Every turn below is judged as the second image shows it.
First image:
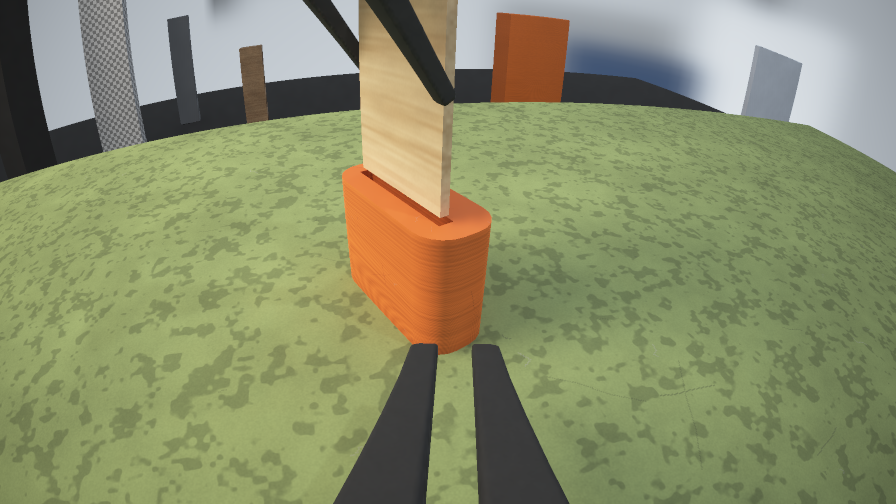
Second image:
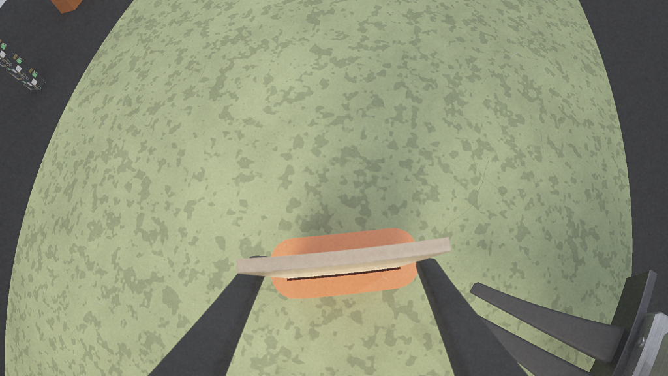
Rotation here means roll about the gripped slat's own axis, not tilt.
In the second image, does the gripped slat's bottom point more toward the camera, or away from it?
Away
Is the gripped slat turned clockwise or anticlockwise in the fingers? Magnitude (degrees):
Anticlockwise, 7°
